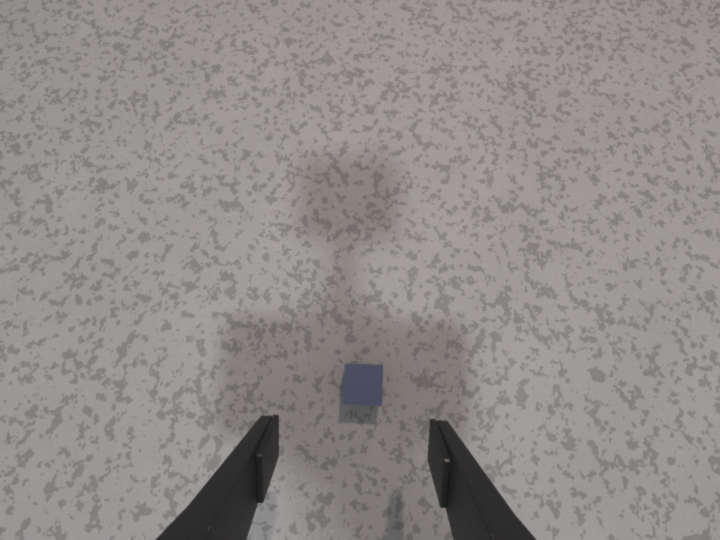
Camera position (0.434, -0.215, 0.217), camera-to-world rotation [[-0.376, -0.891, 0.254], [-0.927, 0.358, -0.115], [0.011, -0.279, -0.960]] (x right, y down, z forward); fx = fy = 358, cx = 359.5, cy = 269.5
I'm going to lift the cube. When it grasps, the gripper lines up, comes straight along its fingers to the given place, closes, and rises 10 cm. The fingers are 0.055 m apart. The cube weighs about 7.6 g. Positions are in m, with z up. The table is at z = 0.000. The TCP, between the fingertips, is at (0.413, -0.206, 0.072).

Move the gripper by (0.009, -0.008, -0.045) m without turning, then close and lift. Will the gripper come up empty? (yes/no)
yes

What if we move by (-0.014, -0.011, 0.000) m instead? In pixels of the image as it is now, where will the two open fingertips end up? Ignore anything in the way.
(321, 461) and (472, 466)

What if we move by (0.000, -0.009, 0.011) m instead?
(297, 429) and (457, 434)

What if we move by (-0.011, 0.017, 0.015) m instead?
(229, 498) and (403, 503)
